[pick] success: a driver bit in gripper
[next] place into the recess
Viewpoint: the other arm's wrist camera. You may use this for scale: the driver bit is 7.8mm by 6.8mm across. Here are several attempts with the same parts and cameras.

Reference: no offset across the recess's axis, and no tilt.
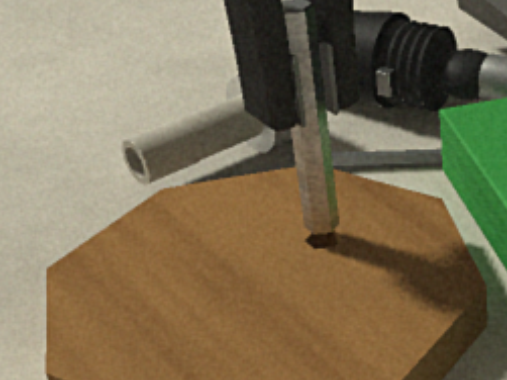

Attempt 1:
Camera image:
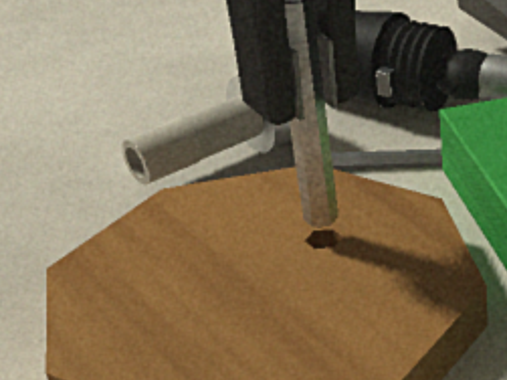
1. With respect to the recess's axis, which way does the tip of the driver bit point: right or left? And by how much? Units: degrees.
0°

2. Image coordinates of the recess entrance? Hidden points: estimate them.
[323, 238]

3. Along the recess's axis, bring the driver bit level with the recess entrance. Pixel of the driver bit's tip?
[323, 238]

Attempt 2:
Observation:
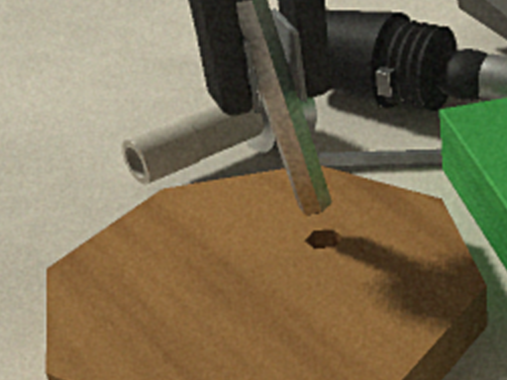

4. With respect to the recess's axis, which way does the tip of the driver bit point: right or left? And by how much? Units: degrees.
right, 9°

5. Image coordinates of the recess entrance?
[323, 238]

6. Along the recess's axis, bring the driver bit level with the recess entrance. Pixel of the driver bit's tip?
[319, 235]

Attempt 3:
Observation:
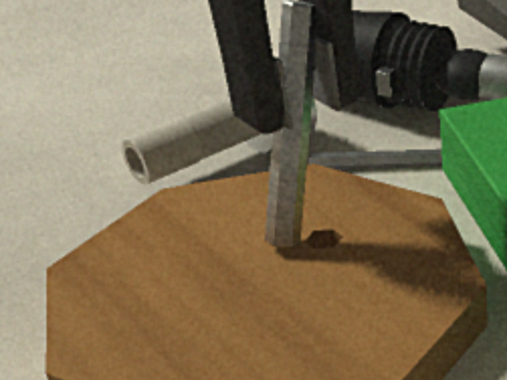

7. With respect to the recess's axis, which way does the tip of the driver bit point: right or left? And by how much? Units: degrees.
left, 12°

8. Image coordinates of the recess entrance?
[323, 238]

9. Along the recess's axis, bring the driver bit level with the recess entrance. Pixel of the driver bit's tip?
[283, 248]

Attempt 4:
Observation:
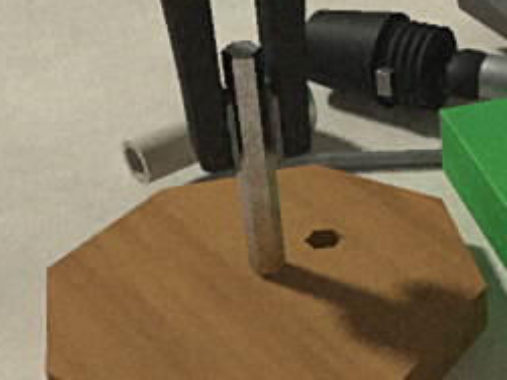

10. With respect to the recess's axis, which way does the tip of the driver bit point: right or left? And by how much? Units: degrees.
left, 2°

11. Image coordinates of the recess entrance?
[323, 238]

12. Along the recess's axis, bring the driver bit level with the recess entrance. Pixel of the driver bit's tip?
[268, 268]

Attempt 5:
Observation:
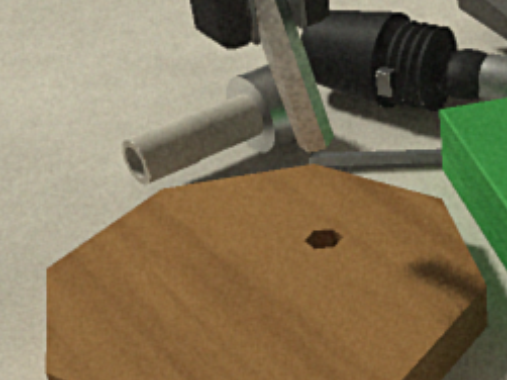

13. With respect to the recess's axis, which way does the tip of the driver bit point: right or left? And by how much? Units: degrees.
right, 10°

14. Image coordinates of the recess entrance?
[323, 238]

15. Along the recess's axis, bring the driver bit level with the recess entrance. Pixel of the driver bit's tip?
[329, 239]

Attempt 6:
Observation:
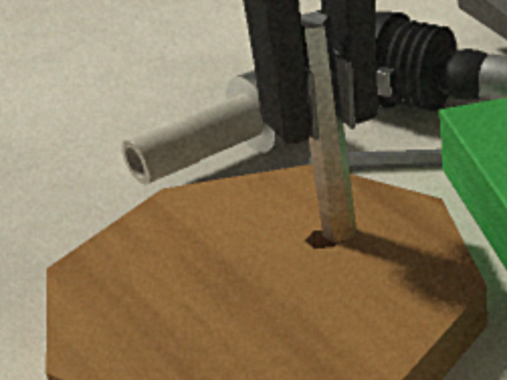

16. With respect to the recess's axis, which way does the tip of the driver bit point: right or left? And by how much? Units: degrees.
right, 1°

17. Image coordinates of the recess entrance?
[323, 238]

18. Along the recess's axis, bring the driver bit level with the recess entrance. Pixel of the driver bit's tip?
[340, 235]

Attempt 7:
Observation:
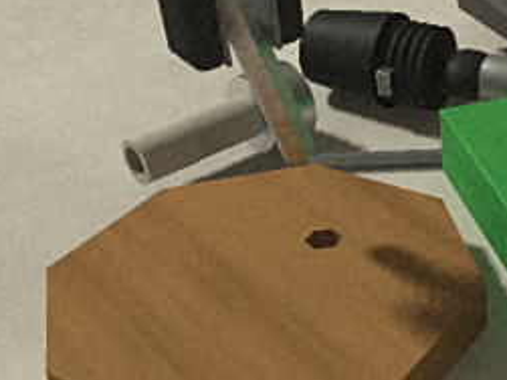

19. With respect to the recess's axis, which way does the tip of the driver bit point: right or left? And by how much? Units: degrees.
right, 13°

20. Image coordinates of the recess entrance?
[323, 238]

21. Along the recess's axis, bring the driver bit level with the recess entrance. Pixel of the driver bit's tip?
[310, 230]
